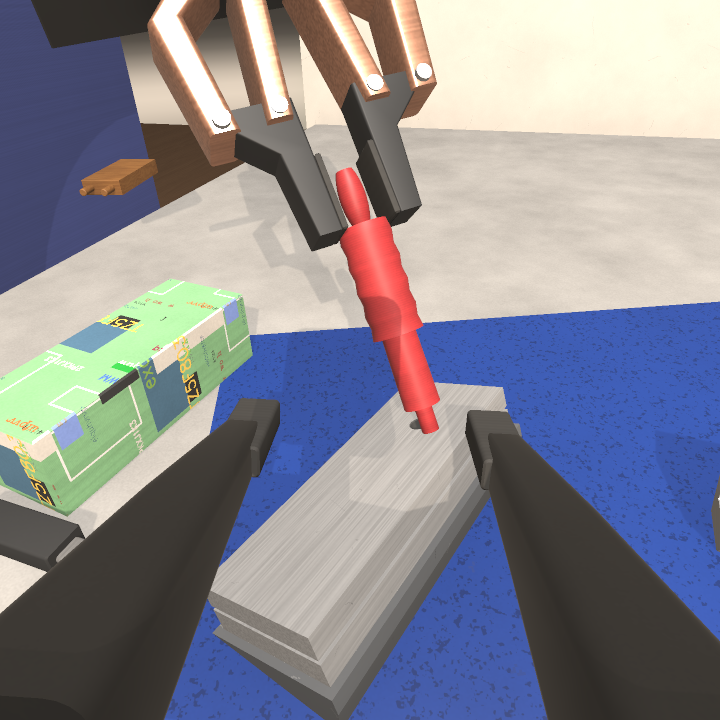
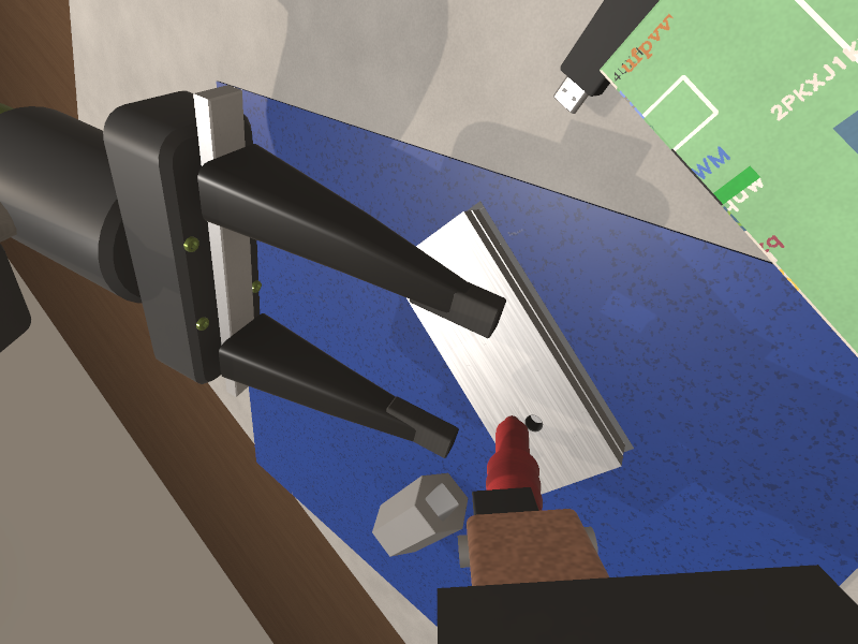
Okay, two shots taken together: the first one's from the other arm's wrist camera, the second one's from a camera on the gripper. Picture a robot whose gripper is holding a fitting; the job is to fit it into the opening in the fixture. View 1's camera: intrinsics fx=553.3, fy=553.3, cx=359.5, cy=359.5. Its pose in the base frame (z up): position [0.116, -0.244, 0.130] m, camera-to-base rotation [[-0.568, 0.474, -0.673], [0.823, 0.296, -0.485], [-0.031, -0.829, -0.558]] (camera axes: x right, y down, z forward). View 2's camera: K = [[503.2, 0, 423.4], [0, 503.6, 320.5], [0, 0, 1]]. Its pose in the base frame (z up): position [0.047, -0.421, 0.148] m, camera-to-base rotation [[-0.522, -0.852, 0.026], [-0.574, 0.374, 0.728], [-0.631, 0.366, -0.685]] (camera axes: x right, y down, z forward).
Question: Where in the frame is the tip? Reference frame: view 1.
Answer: (430, 430)
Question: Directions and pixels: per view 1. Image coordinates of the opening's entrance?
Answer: (419, 423)
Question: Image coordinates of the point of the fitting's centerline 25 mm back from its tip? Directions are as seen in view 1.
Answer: (403, 349)
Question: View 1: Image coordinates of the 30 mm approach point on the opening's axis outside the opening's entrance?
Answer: (394, 334)
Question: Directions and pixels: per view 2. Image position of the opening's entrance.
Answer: (533, 423)
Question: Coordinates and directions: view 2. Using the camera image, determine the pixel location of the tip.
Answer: (511, 421)
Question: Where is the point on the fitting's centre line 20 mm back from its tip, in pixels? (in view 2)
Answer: (512, 452)
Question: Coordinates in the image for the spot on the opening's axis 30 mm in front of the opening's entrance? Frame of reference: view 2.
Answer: (508, 466)
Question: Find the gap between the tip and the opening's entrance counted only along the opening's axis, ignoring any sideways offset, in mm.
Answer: 0.8
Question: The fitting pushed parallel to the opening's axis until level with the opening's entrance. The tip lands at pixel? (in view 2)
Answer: (512, 420)
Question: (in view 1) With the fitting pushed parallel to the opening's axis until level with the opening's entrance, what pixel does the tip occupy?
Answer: (431, 433)
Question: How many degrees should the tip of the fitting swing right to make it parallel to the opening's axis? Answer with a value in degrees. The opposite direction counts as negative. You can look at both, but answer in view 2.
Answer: 16
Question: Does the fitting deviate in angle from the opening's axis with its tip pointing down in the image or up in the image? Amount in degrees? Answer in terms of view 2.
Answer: 2° up
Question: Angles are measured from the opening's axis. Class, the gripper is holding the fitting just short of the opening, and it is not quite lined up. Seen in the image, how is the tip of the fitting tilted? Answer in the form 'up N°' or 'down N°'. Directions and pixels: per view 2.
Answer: up 2°
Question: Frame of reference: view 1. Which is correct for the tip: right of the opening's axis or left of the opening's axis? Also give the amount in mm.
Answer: 2.7 mm right
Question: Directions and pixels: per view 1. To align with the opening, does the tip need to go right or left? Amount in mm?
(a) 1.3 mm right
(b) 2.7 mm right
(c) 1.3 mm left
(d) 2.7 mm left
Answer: d
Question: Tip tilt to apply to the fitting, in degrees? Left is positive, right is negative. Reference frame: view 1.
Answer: +3°
